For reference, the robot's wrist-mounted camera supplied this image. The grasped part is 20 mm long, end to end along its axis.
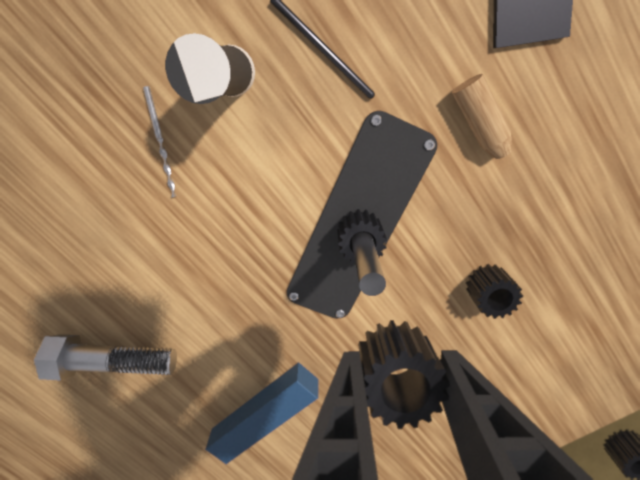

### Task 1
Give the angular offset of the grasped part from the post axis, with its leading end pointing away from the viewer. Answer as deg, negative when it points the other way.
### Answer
8
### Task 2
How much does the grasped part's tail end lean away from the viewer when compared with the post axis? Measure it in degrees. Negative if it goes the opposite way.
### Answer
-8
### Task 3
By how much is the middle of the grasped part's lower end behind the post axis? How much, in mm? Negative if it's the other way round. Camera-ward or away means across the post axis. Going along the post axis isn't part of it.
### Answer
6
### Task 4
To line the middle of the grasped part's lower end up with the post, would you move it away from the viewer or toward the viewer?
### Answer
Toward
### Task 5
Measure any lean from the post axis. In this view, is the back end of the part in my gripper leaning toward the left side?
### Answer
No
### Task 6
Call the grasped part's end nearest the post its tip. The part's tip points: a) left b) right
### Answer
a
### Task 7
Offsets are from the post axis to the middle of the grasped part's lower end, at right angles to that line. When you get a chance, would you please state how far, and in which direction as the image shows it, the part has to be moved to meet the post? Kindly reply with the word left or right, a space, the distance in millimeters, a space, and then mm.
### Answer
left 1 mm
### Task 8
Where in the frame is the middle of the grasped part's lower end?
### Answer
(393, 355)
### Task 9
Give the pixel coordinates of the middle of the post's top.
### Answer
(372, 284)
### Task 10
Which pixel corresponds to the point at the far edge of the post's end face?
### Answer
(375, 295)
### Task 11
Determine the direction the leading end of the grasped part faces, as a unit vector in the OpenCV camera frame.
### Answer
[0.01, -0.23, 0.97]
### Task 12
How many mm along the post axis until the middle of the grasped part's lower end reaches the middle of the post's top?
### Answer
40 mm
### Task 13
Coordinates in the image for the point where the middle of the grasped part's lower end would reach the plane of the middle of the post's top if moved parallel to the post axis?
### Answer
(378, 295)
